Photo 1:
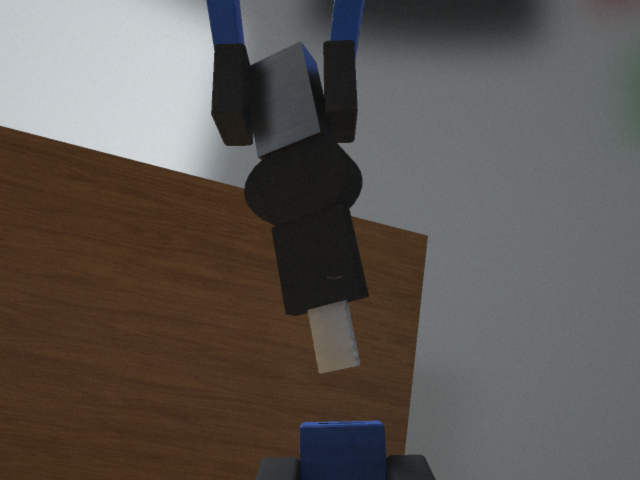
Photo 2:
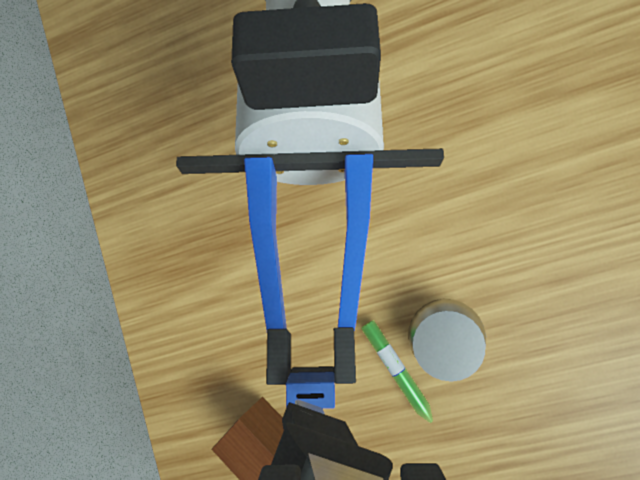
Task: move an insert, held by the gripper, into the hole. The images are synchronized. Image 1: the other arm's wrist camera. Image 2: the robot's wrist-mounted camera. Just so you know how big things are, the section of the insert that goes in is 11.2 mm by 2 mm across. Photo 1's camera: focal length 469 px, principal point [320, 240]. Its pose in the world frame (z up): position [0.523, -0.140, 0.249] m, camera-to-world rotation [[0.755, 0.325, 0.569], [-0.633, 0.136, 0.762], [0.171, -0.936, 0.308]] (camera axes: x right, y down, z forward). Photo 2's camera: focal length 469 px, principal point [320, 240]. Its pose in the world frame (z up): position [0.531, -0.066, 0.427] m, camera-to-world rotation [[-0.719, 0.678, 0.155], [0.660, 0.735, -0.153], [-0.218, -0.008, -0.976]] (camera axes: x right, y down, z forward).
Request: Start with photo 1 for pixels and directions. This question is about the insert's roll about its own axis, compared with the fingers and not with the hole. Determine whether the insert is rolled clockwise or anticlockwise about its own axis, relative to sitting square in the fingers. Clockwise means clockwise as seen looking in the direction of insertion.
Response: clockwise
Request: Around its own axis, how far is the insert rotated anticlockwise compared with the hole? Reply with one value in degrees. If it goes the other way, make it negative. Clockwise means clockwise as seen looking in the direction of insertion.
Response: -22.7
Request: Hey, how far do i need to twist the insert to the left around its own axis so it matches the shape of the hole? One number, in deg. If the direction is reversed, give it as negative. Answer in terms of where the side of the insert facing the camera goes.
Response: -22.7
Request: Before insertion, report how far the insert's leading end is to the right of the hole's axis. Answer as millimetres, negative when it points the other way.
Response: 0
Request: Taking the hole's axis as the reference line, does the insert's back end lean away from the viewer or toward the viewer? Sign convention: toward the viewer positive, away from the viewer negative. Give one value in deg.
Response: -1.0
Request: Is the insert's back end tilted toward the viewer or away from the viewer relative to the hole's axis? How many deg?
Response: away, 1.0°
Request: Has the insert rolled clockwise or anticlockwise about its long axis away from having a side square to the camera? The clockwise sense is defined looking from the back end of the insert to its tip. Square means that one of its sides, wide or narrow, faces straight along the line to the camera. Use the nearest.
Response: clockwise
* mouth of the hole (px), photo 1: [341, 423]
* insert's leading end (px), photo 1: [339, 369]
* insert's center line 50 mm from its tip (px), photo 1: [304, 188]
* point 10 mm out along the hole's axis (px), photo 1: [340, 379]
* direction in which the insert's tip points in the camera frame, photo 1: [0.19, 0.93, -0.31]
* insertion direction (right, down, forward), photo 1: [0.02, 0.96, -0.29]
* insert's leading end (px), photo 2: [308, 405]
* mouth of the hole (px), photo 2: [310, 396]
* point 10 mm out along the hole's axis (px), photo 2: [309, 403]
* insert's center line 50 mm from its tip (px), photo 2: [330, 466]
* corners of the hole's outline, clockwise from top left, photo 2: [296, 393], [324, 393], [324, 398], [296, 399]
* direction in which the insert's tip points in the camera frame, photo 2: [-0.14, 0.02, 0.99]
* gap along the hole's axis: 12 mm
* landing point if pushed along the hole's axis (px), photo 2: [310, 396]
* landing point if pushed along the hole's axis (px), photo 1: [341, 423]
